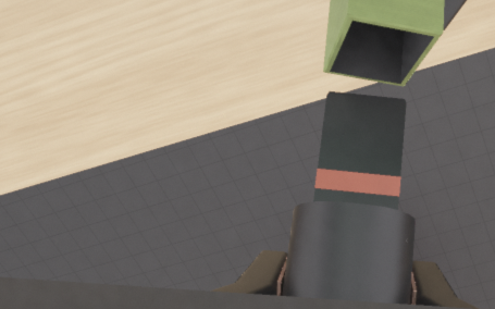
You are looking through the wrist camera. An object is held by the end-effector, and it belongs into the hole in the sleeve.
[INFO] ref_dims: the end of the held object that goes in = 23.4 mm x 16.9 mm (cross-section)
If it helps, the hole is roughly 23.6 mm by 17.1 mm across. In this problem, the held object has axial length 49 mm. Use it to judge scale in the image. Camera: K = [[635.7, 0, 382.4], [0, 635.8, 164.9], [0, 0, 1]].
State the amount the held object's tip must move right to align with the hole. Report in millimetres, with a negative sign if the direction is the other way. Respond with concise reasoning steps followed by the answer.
Leading end at (365, 115), hole at (378, 55)
Gap along the axis ≈ 9.4 mm
Pushed straight in, it lands at (367, 78)
Its miss has a component of 9.2 px left
Scale that way ≈ 4.45 px/mm
Offset = 9.2 / 4.45 = 2.1 mm
So: 2.1

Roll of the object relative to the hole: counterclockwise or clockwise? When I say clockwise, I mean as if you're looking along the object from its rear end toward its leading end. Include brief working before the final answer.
Across its leading end, its midline runs from (330, 111) to (399, 119)
Matched to the hole, that would run from (330, 109) to (398, 121)
So it's rolled about 12° counterclockwise
So: Counterclockwise

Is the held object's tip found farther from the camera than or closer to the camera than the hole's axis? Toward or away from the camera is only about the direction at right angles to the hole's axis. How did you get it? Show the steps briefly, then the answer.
Leading end at (365, 115), hole at (378, 55)
Gap along the axis ≈ 9.4 mm
Pushed straight in, it lands at (367, 78)
Its miss has a component of 24.1 px farther from the camera
Scale that way ≈ 2.06 px/mm
Offset = 24.1 / 2.06 = 11.7 mm
So: Farther

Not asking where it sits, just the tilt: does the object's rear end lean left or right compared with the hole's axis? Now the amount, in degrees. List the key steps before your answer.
Leading end at (365, 115)
30 mm back along its center line: (352, 244)
If it were straight, that would be at (355, 244)
The difference has a component of 3.6 px left
At about 4.68 px/mm, that's 3.6 / 4.68 = 0.8 mm
Its rear end leans asin(0.8 / 30) = 2° that way, so its leading end points right
So: 2 deg left

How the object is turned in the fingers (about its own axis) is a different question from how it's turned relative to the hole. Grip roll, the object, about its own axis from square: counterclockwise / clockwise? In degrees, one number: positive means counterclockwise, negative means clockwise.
0
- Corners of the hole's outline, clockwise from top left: (352, 20), (434, 36), (400, 84), (329, 71)
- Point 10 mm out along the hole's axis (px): (375, 97)
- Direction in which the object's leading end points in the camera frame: [0.08, -0.94, 0.32]
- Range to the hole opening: 13.9 cm
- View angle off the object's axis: 67 deg
